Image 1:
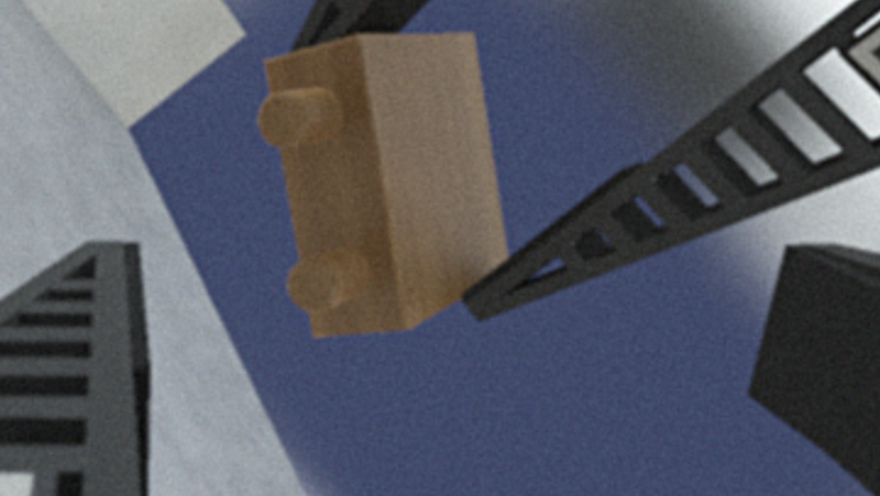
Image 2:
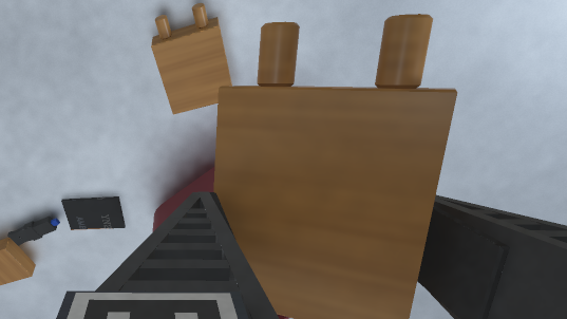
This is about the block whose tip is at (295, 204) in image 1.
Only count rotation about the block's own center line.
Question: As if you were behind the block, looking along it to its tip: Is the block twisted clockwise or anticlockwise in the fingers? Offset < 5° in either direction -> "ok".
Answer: anticlockwise

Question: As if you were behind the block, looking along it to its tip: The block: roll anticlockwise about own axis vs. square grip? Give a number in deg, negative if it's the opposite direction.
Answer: 32

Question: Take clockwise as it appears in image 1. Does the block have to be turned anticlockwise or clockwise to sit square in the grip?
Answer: anticlockwise

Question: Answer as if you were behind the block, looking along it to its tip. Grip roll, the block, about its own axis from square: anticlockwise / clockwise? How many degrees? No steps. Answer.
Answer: anticlockwise, 32°
